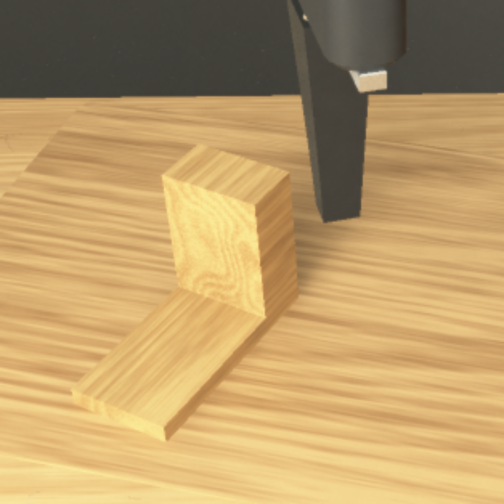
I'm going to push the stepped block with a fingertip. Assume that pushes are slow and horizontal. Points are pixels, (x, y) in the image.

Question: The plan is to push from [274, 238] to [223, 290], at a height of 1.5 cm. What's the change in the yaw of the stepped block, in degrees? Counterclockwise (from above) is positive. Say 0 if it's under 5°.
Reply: 0
